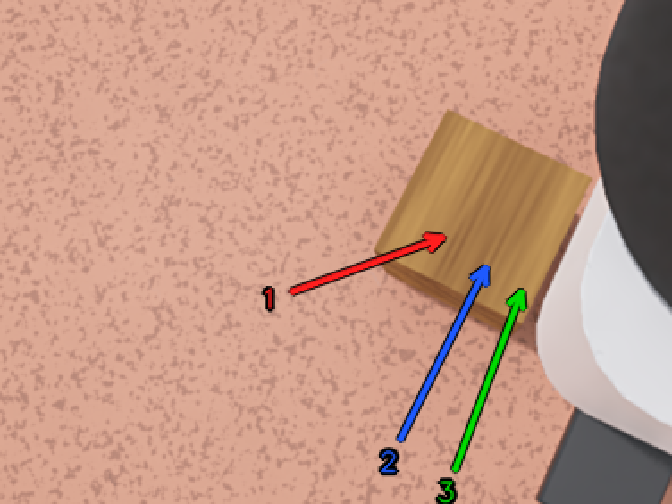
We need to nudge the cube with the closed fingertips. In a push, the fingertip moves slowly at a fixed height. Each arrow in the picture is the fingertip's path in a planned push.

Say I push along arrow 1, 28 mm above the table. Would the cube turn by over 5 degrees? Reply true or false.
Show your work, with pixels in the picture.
The push goes from (292, 291) to (442, 237).
In the picture, it goes mostly right.
The center of mass is at (481, 229). Projected to the push's height, it's at (482, 223).
The push's line passes through the center of mass.
Pushing right, through the center of mass, slides it with almost no turn.
Answer: false
